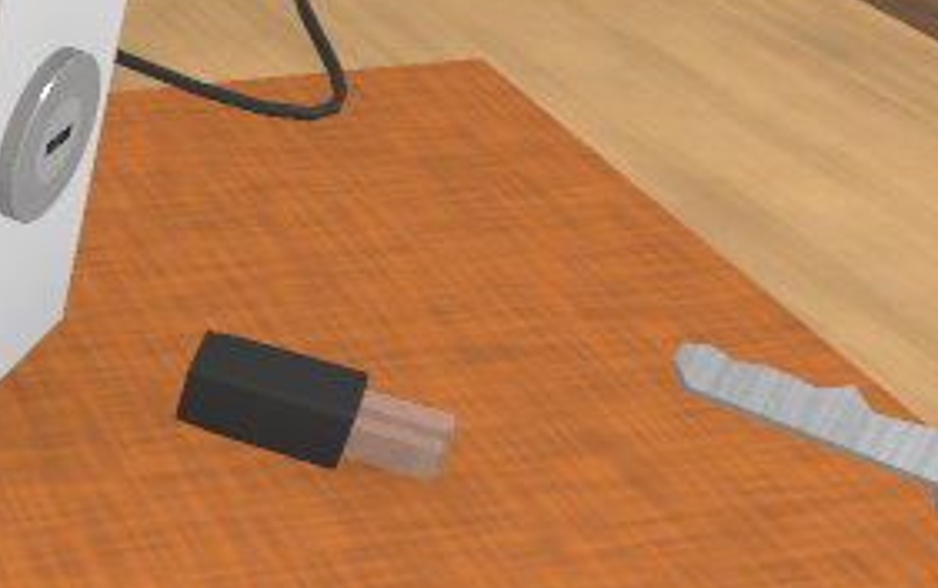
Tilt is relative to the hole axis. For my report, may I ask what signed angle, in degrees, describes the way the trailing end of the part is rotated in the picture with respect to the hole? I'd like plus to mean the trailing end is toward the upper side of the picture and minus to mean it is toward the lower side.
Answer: -2°
